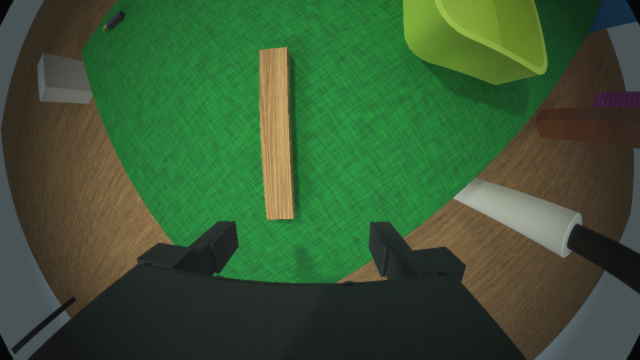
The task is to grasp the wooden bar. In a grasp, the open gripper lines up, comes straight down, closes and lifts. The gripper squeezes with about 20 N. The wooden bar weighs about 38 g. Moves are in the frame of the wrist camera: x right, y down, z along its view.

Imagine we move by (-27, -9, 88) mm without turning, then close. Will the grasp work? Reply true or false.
true

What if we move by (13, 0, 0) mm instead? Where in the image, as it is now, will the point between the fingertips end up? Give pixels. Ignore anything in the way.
(326, 236)

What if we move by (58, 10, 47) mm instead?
(383, 231)
